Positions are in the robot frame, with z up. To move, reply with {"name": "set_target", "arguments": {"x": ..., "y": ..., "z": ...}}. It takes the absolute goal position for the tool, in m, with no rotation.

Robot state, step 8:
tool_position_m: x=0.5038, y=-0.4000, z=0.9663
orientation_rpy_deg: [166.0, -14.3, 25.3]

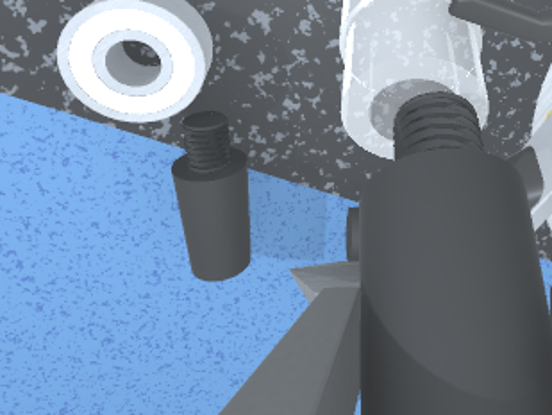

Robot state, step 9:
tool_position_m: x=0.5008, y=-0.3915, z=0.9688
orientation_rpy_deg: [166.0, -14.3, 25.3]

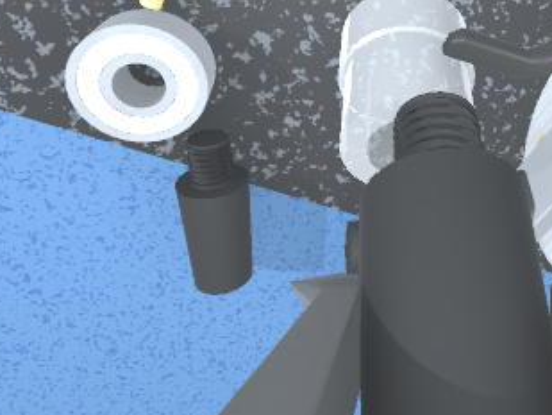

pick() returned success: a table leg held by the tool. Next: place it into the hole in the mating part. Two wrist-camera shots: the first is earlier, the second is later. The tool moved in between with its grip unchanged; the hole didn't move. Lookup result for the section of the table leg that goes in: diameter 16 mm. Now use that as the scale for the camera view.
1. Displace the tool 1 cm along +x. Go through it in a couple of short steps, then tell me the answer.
Now at x=0.5008, y=-0.3915, z=0.9688
Move by x=0.0100, y=0.0000, z=0.0000
x: 0.5008 + 0.0100 = 0.5108
y: -0.3915 + 0.0000 = -0.3915
z: 0.9688 + 0.0000 = 0.9688
Answer: {"name": "set_target", "arguments": {"x": 0.5108, "y": -0.3915, "z": 0.9688}}
